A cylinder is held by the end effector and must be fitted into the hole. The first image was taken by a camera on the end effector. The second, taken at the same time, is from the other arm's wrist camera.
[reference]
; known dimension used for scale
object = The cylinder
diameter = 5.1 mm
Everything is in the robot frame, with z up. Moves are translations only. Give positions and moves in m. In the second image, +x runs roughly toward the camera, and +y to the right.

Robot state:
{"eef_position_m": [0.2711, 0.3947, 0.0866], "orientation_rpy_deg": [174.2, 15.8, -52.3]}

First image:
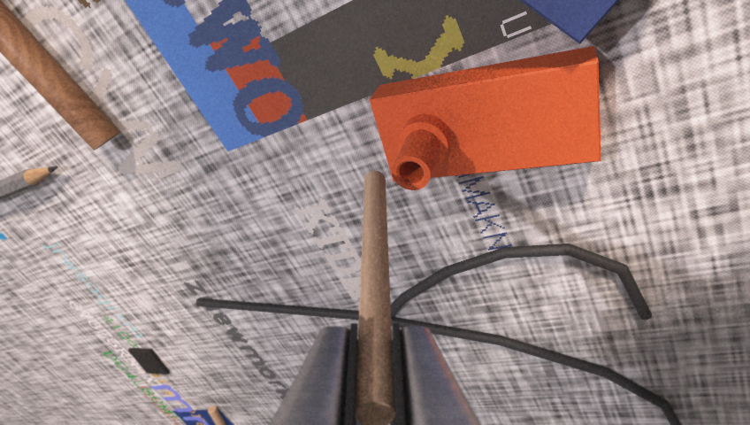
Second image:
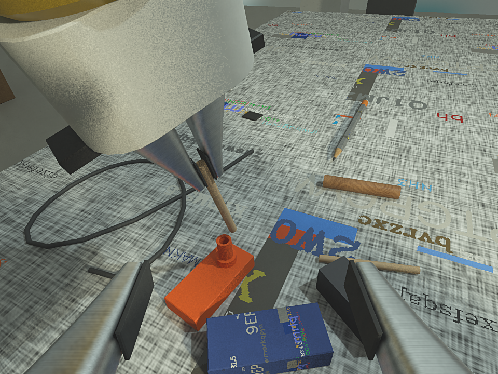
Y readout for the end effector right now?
0.3947

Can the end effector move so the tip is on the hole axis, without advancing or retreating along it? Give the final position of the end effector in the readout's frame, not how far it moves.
[0.2770, 0.3889, 0.0866]

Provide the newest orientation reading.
[174.2, 15.8, -52.3]

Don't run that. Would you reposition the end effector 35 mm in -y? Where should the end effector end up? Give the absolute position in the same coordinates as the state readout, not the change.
[0.2711, 0.3597, 0.0866]
